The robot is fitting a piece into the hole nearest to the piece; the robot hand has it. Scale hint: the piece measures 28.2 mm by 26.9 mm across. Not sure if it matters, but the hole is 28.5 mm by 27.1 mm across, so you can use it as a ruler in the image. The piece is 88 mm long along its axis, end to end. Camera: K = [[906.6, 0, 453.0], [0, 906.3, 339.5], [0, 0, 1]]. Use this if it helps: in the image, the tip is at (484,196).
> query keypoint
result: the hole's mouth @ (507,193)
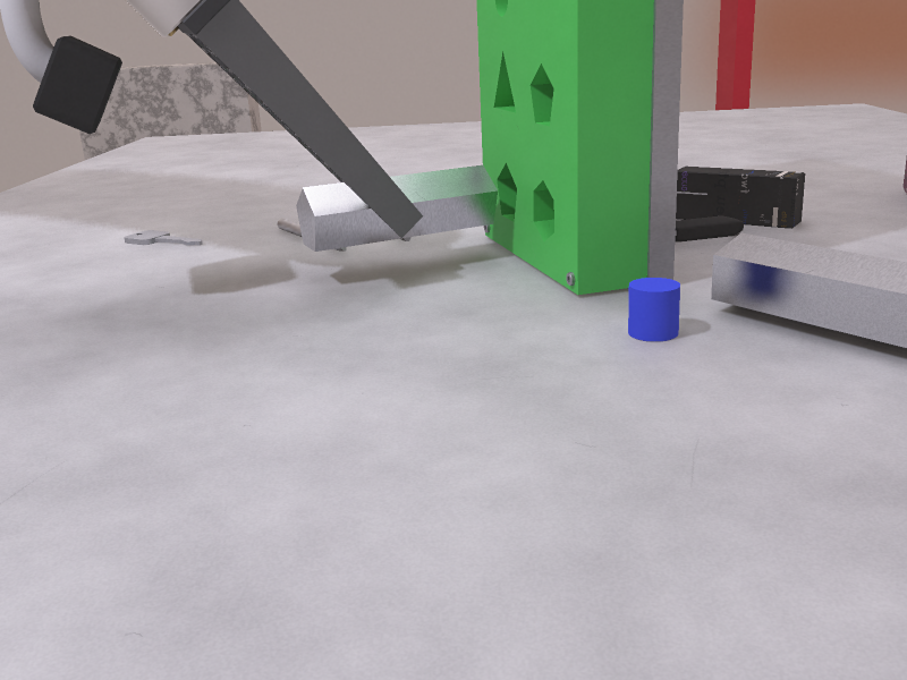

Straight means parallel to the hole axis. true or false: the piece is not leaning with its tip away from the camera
false
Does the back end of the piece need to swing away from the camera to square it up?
Yes
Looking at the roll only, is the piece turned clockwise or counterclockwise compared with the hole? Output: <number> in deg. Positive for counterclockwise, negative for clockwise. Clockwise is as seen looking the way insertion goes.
0
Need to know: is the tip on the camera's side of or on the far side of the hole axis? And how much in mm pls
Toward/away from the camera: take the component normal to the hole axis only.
0.0 mm
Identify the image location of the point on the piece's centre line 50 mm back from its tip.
(386,209)
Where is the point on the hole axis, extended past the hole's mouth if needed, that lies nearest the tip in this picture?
(484,196)
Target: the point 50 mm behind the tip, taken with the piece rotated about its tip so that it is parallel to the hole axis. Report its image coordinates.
(382,207)
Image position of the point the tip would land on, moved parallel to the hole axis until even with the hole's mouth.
(506,193)
